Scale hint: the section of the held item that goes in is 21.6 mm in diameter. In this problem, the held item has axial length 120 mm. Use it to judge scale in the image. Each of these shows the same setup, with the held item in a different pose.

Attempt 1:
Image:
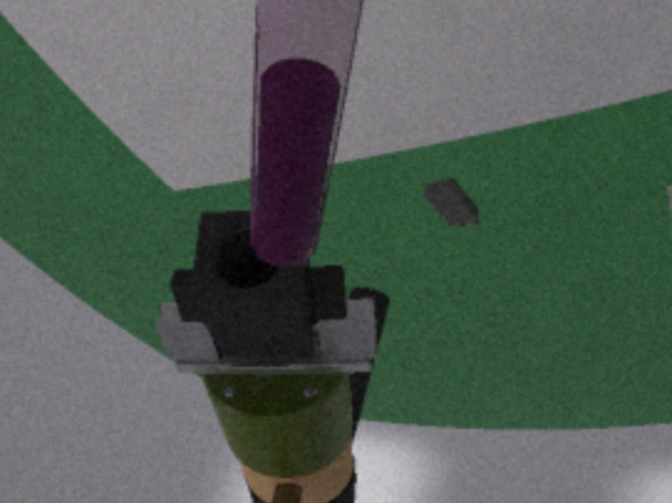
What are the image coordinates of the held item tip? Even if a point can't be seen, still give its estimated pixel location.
(284, 238)
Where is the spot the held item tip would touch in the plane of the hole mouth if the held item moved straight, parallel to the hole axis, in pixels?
(292, 269)

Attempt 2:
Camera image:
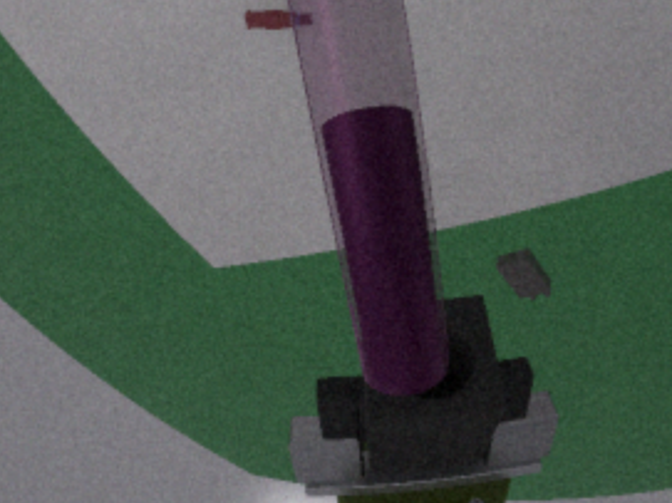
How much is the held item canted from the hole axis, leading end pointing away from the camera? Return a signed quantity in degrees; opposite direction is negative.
-20
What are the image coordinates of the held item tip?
(406, 367)
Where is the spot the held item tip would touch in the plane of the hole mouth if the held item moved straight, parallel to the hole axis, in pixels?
(404, 390)

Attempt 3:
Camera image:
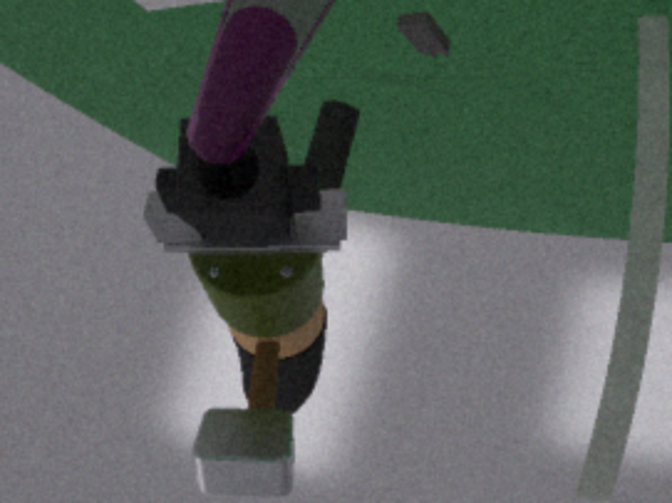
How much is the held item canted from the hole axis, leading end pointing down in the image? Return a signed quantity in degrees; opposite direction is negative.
+2
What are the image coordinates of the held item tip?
(217, 135)
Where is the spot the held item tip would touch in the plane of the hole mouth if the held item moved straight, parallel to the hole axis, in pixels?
(228, 152)

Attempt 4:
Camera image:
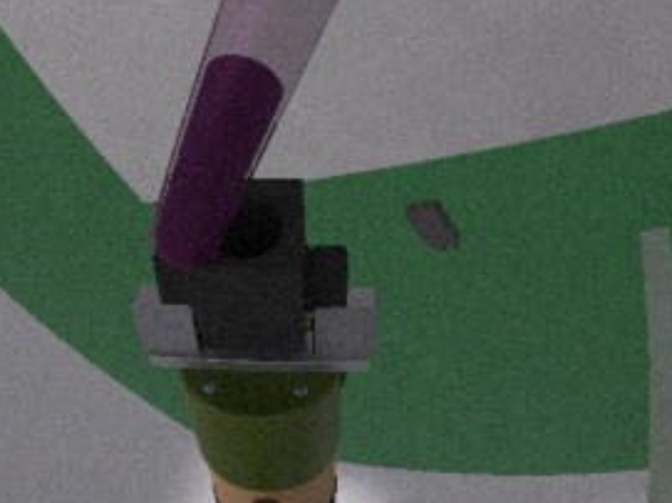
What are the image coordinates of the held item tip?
(183, 240)
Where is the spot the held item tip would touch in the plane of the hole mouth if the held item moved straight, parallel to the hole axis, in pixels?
(185, 247)
